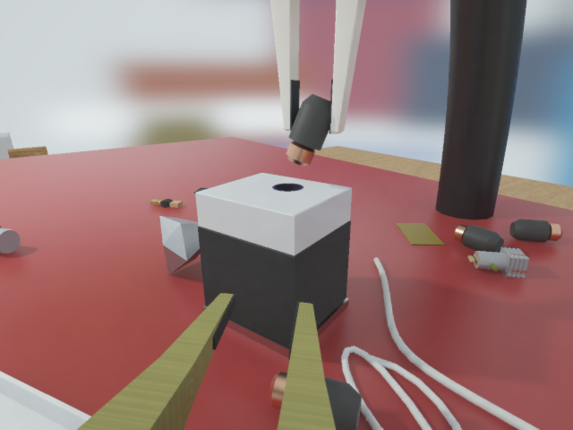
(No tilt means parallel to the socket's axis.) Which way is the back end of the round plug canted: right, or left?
It's canted right.
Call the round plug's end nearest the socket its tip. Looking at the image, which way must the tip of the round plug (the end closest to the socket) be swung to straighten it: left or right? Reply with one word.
right
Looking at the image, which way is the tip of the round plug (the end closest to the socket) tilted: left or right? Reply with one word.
left
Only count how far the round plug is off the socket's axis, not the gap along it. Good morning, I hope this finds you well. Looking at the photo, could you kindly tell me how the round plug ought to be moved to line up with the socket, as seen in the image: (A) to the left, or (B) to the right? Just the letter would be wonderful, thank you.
A
